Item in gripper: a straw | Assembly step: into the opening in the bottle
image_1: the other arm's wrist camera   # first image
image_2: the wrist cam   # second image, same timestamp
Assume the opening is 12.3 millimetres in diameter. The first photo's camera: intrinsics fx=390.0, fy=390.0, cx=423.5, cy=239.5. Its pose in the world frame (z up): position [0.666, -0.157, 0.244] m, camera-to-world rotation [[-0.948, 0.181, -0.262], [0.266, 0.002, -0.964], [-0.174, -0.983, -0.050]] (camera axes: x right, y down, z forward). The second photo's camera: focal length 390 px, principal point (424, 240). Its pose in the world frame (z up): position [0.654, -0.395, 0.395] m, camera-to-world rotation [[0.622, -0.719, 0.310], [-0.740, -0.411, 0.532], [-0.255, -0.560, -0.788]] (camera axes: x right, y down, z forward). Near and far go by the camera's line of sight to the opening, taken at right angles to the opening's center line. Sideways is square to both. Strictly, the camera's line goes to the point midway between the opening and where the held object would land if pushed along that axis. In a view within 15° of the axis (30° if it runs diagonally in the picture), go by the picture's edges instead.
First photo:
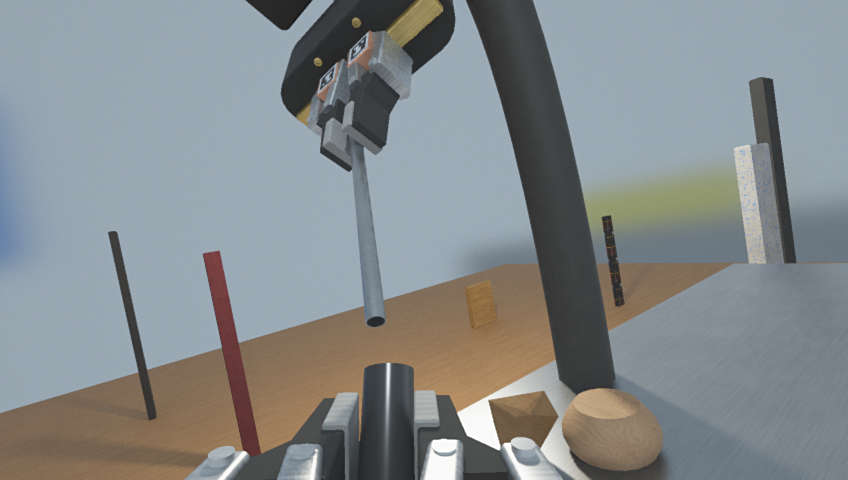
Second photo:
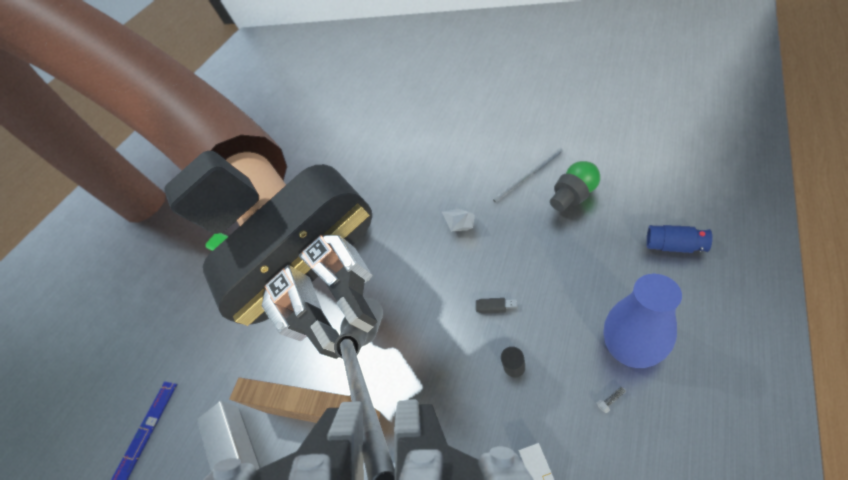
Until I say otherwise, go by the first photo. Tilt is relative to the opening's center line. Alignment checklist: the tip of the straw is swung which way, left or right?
right
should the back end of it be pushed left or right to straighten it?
right
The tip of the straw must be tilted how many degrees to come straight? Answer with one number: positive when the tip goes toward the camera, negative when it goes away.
-10.4°
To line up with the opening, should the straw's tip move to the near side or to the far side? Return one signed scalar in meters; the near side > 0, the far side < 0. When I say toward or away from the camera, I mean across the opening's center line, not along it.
-0.0016
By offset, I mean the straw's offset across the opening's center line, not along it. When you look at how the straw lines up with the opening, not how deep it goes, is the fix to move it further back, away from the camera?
Yes
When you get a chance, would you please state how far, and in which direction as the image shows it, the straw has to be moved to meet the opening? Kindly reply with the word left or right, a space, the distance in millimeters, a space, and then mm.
right 4.5 mm
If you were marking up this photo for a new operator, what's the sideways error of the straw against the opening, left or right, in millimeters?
Left, 4.5 mm
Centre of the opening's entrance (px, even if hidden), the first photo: (389, 370)
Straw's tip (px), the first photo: (375, 321)
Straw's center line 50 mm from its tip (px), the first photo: (364, 216)
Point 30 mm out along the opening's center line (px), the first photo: (390, 281)
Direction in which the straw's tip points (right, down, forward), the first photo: [0.18, 0.71, -0.69]
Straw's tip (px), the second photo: (346, 345)
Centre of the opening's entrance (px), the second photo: (347, 346)
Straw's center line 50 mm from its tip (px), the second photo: (355, 379)
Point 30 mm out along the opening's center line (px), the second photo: (337, 362)
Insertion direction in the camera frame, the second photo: [-0.04, 0.02, 1.00]
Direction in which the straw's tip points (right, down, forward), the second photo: [-0.26, 0.00, 0.96]
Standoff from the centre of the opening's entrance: 0.0148 m
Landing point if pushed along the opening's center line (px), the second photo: (350, 338)
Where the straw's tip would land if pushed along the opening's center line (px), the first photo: (373, 368)
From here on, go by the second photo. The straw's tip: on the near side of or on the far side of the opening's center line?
Near side
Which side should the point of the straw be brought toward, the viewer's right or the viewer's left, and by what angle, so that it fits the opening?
The viewer's right, 11.6°
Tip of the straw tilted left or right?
Left
